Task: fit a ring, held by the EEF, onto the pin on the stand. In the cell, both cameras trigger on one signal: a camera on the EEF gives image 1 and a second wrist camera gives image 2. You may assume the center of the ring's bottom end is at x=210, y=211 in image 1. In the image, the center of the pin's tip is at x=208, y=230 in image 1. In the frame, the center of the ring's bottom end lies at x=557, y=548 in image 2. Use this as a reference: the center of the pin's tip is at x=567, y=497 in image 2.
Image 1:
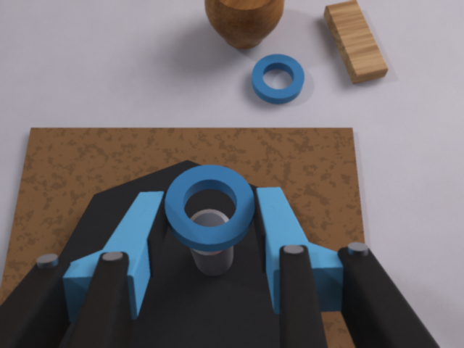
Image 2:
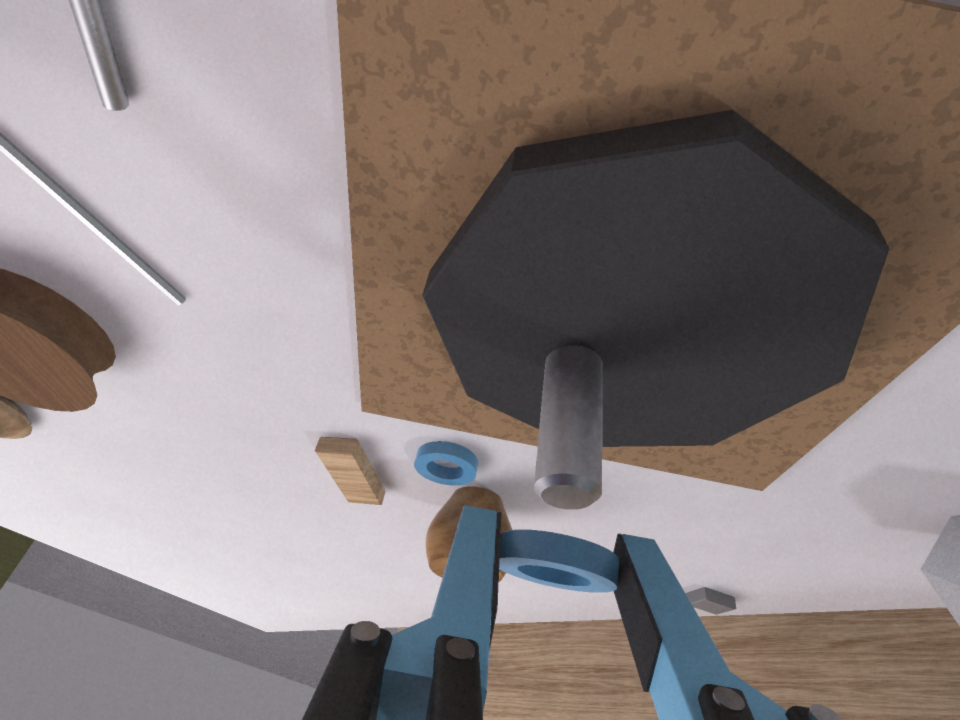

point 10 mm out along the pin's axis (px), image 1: x=207, y=222
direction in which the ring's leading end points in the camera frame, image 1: [-0.04, 0.53, 0.85]
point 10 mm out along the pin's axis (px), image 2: x=565, y=534
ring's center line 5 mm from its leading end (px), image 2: x=554, y=569
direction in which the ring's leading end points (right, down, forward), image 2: [0.21, -0.84, 0.50]
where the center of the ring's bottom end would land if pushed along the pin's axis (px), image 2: x=560, y=502
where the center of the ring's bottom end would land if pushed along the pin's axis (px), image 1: x=211, y=221

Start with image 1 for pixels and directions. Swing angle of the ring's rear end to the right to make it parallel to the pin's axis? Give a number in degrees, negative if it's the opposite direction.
-4

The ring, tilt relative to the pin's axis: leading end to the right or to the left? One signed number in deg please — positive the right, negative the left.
-4

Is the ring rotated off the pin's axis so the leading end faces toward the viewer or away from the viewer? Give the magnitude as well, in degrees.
toward, 9°

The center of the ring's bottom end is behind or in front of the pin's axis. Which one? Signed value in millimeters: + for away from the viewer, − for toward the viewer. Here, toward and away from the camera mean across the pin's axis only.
3.0

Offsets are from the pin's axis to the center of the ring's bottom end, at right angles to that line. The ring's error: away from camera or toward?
Away from the camera.

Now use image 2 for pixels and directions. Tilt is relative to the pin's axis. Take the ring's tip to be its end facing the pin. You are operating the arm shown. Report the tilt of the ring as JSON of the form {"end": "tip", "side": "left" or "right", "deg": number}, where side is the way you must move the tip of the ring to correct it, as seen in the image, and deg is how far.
{"end": "tip", "side": "left", "deg": 5}

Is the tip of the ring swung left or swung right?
It's swung right.
